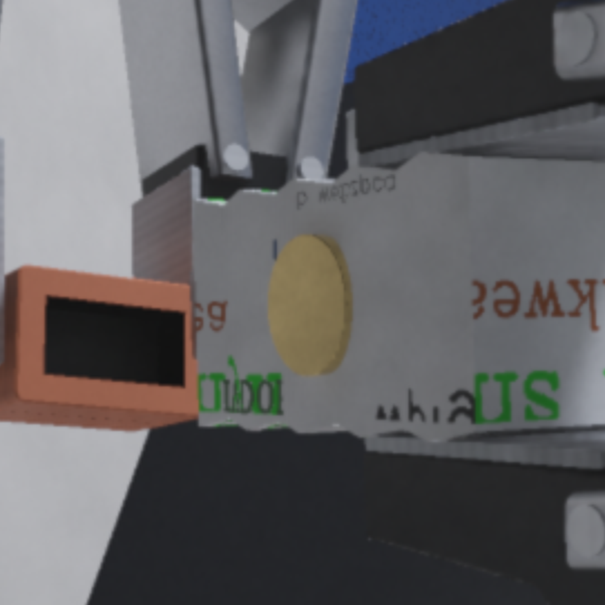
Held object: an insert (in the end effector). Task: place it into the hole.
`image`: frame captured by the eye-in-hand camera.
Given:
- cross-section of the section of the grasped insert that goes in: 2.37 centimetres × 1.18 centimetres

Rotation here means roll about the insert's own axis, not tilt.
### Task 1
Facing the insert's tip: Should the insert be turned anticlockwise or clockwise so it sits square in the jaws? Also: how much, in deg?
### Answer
0°
